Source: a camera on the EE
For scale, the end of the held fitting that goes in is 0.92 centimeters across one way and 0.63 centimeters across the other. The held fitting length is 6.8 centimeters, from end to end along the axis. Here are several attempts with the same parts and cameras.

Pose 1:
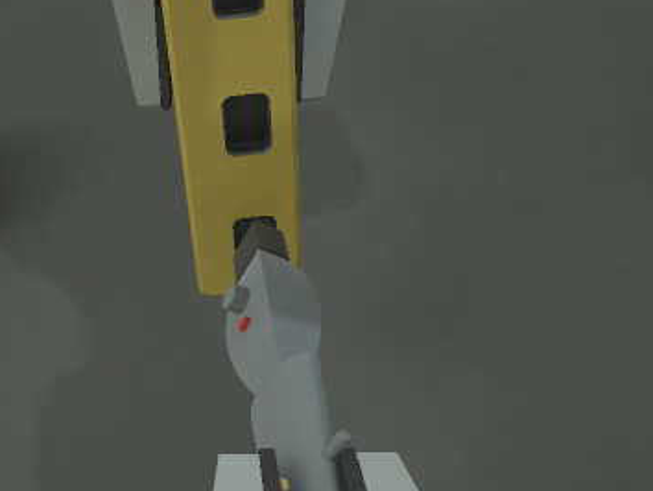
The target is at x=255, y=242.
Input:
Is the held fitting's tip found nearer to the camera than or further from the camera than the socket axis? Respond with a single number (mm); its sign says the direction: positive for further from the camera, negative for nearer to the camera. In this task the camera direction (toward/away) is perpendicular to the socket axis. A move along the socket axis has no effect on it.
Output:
-3.7
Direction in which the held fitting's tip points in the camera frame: [-0.01, -0.54, 0.84]

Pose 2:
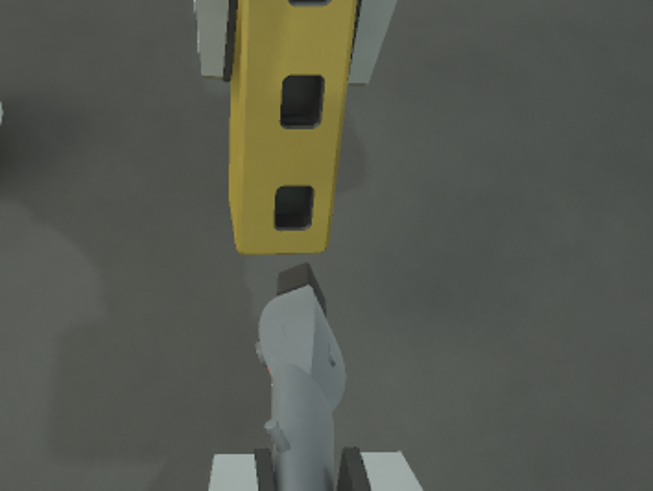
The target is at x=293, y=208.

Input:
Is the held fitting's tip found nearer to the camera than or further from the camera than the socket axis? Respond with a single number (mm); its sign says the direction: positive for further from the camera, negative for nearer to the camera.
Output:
1.6
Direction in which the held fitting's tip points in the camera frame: [0.14, -0.40, 0.91]

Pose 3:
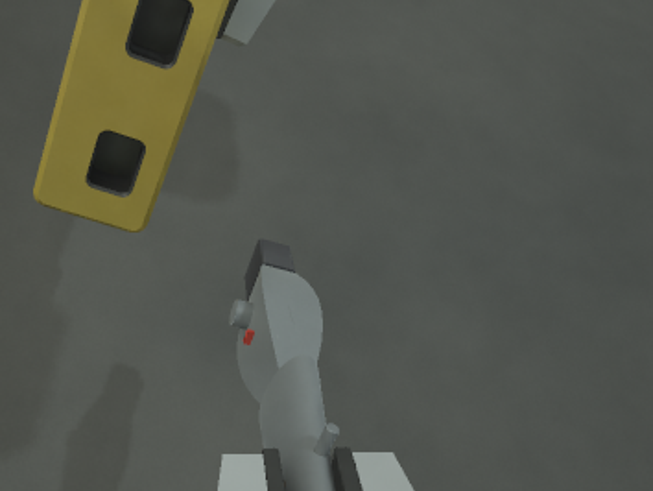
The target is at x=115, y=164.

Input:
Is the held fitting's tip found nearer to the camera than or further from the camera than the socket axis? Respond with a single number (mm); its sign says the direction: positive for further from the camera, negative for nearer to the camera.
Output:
20.6
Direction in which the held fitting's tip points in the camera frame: [0.02, -0.48, 0.88]
